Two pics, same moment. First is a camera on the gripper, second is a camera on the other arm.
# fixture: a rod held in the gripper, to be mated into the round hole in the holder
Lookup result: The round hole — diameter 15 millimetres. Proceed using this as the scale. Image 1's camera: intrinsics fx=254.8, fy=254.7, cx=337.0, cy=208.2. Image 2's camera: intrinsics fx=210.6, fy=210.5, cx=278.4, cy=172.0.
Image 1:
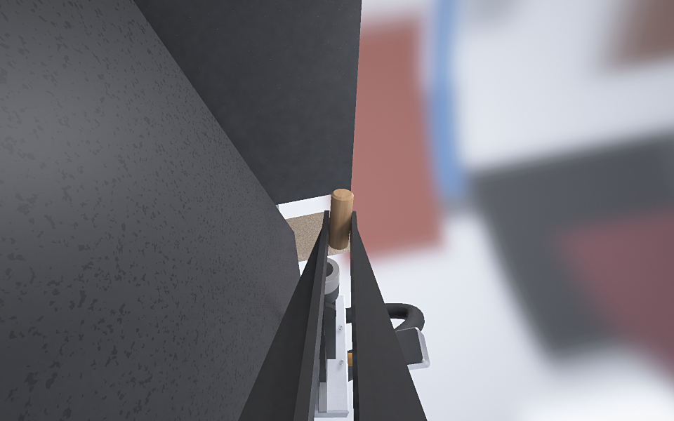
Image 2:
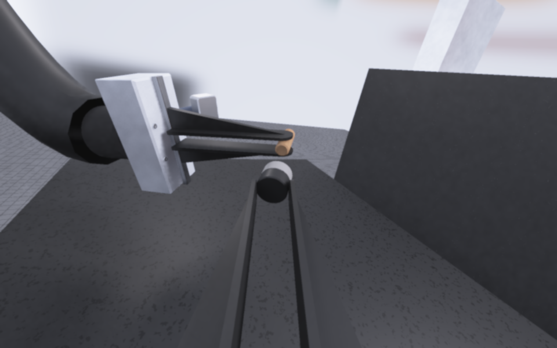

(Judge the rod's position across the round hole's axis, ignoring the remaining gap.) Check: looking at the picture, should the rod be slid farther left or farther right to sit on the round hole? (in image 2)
Farther right
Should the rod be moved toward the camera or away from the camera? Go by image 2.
away from the camera
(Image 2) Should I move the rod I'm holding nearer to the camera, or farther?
I should move it farther.
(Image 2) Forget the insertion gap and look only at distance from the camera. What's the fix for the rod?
Move it away from the camera.
